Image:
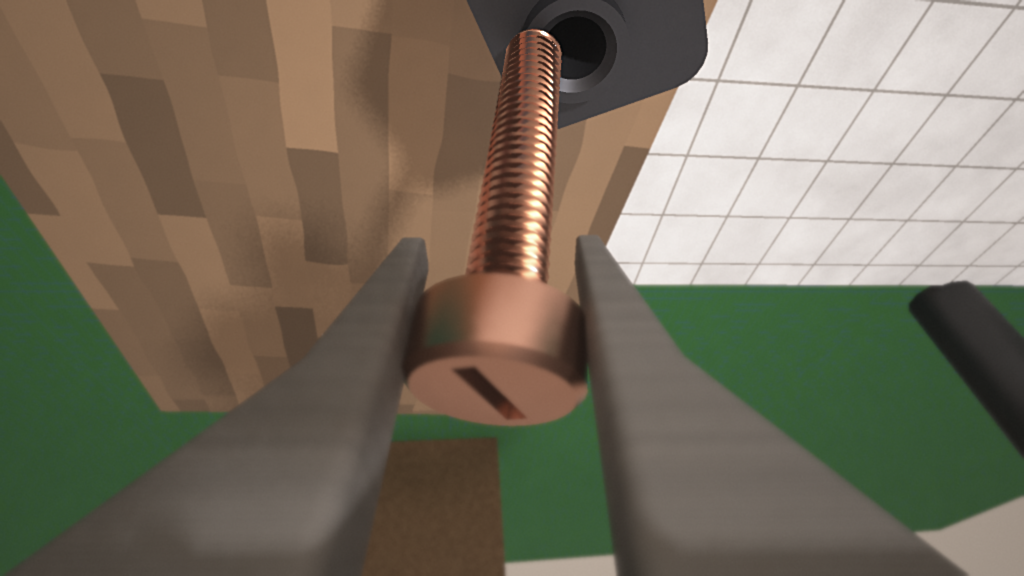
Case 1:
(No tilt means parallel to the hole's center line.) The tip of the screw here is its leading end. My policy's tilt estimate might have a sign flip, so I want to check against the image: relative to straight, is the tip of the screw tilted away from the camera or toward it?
The tip is tilted toward the camera.

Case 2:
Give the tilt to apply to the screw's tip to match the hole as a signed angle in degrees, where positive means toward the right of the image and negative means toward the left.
-5.4°

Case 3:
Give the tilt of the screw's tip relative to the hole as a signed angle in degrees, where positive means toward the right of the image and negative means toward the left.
+5.4°

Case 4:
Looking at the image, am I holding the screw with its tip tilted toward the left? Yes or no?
No

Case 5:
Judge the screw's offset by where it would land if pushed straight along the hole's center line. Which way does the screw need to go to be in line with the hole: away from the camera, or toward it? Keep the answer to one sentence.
It needs to go away from the camera.

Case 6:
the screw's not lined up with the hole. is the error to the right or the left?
to the left

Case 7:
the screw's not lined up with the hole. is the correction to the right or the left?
to the right
